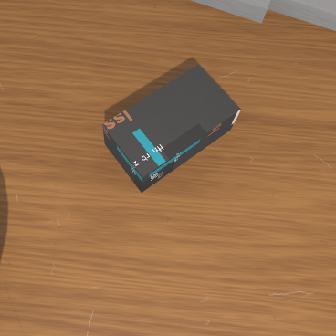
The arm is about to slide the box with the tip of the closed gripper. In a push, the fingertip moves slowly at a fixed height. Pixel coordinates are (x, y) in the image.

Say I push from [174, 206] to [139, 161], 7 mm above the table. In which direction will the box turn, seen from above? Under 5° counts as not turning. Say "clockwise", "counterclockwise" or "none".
clockwise
